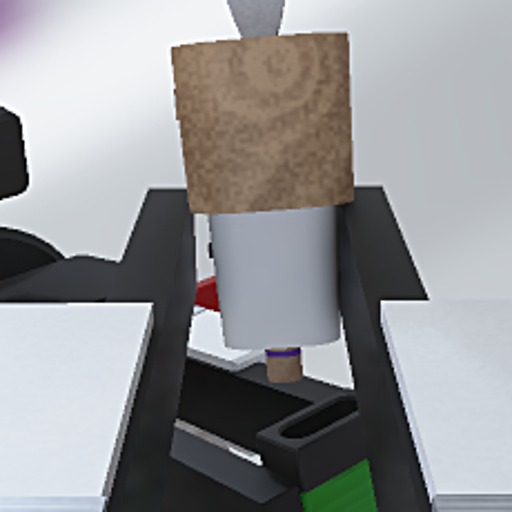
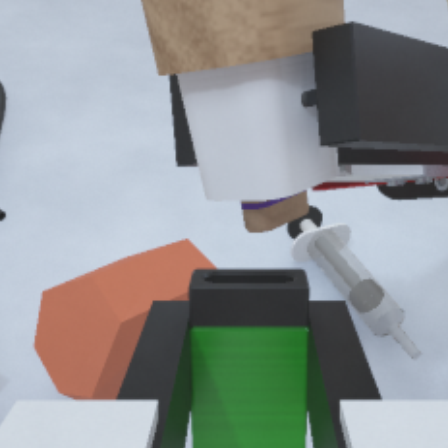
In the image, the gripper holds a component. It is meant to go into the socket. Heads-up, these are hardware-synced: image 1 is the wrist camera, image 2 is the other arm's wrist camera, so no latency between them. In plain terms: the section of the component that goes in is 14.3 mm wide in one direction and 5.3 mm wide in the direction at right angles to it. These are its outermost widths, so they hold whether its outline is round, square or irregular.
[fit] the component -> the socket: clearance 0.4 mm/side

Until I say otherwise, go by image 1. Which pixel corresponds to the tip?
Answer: (285, 370)

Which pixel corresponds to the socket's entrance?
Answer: (322, 416)

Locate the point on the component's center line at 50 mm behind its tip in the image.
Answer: (260, 44)

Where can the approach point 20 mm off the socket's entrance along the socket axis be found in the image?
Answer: (297, 296)

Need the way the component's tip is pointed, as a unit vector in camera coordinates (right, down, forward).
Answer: [0.08, 0.99, 0.07]

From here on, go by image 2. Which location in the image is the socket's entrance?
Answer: (249, 277)

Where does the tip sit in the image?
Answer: (278, 221)

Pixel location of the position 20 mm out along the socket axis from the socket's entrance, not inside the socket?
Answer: (249, 158)

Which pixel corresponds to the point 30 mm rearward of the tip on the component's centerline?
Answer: (250, 34)

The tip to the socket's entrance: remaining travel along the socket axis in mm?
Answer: 9.7 mm

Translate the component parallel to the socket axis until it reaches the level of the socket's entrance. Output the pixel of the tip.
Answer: (277, 277)

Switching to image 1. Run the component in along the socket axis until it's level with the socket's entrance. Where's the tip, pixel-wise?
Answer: (297, 428)

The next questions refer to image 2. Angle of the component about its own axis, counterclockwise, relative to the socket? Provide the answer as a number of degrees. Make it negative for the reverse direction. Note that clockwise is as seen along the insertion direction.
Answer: +53

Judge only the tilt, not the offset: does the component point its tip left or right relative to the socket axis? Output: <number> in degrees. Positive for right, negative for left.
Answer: +9

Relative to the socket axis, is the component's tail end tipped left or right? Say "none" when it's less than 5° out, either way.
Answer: left

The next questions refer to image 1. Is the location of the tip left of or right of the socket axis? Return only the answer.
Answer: left

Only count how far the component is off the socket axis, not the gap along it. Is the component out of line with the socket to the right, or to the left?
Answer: left
